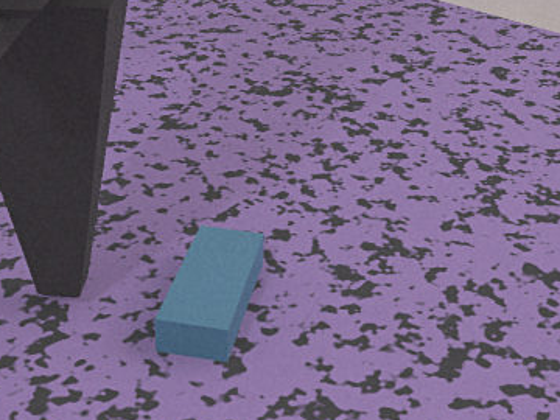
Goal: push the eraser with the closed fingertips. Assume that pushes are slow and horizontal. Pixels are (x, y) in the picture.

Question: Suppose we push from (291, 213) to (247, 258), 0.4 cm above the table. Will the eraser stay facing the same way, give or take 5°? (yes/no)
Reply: yes
